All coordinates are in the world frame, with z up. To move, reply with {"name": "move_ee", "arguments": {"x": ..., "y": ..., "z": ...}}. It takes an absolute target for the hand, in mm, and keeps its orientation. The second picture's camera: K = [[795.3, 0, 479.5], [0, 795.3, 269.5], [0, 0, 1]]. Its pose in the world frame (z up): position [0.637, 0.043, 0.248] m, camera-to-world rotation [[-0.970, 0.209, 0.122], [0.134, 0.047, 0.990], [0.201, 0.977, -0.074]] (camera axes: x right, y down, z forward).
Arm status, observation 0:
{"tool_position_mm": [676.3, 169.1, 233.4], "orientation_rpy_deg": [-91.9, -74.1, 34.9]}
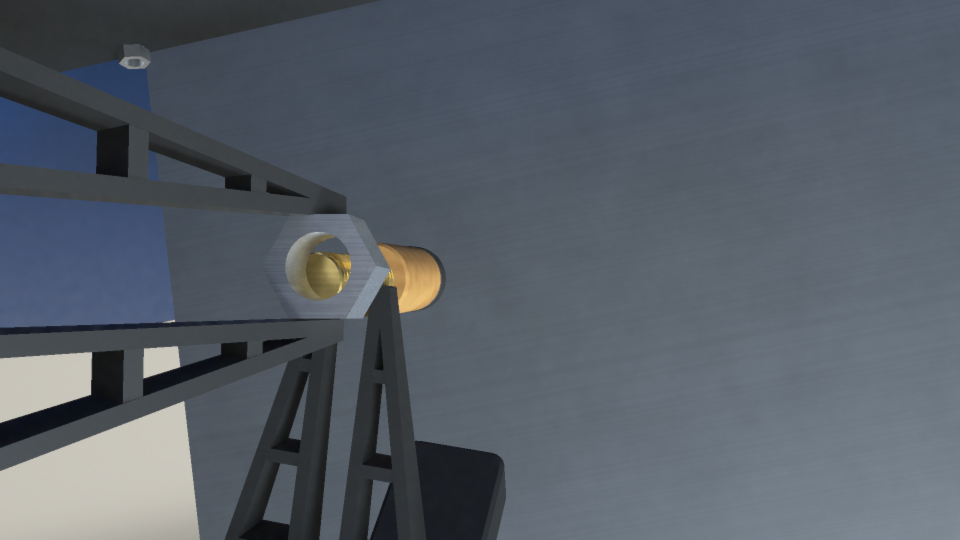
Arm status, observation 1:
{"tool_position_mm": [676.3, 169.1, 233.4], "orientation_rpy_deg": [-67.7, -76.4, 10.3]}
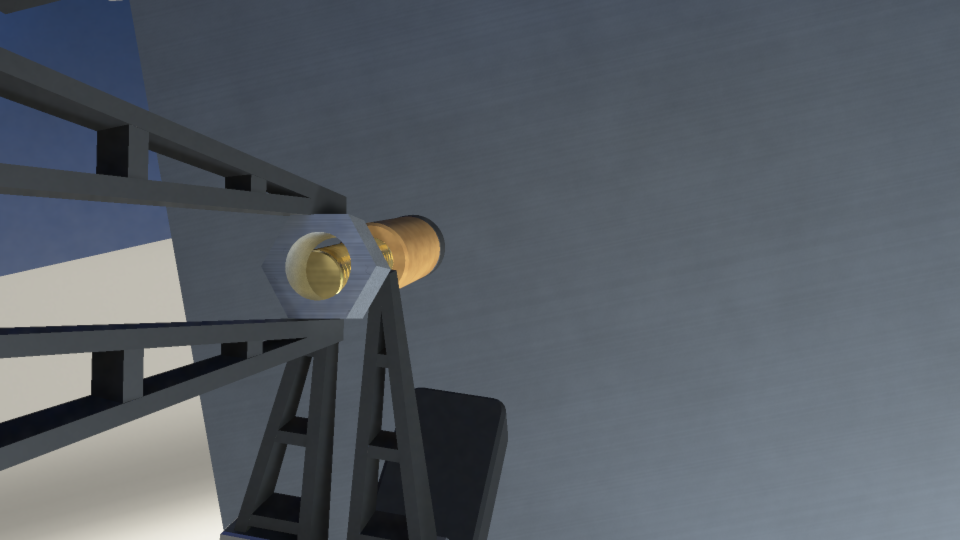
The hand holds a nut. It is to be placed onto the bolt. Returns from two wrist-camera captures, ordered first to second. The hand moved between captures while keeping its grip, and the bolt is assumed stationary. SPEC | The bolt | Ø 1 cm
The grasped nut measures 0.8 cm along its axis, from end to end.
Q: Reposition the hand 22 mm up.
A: {"name": "move_ee", "arguments": {"x": 676.3, "y": 169.1, "z": 255.4}}

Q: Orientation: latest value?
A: [-67.7, -76.4, 10.3]
